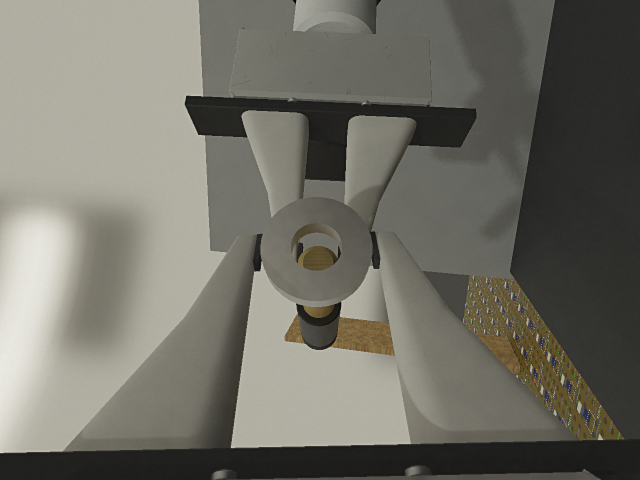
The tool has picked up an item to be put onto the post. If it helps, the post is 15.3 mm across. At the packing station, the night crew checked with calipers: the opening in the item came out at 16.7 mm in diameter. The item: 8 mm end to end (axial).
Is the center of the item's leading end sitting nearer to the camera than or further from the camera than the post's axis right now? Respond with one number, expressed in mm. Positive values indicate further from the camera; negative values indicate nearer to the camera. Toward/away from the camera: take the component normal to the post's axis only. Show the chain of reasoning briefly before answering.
Leading end at [316, 254], post at [318, 262]
Gap along the axis ≈ 11.9 mm
Pushed straight on, it lands at [316, 267]
Its miss has a component of 5.1 px nearer to the camera
Scale that way ≈ 2.53 px/mm
Offset = 5.1 / 2.53 = 2.0 mm
So: -2.0

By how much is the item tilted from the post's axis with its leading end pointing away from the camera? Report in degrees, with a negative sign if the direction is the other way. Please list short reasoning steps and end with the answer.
Leading end at [316, 254]
10 mm back along its center line: [316, 243]
If it were straight, that would be at [316, 242]
The difference has a component of 1.1 px nearer to the camera
At about 2.85 px/mm, that's 1.1 / 2.85 = 0.4 mm
Its rear end leans asin(0.4 / 10) = 2° that way, so its leading end points further from the camera
So: 2

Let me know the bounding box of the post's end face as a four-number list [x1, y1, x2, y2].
[302, 248, 333, 276]

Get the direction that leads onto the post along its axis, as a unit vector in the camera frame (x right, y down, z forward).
[0.01, 0.43, 0.90]

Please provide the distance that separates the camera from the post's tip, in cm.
15.3 cm

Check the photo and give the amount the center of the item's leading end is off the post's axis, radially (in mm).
2.1 mm
